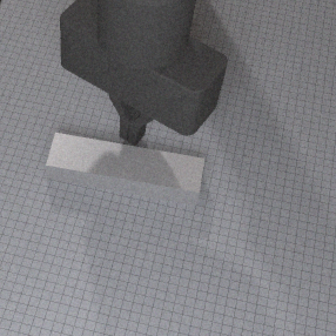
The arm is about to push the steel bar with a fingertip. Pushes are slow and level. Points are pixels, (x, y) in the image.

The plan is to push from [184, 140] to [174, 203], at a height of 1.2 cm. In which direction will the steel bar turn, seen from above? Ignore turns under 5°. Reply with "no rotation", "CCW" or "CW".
CW

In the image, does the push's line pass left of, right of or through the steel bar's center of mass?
Right of it

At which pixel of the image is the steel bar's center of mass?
[125, 168]
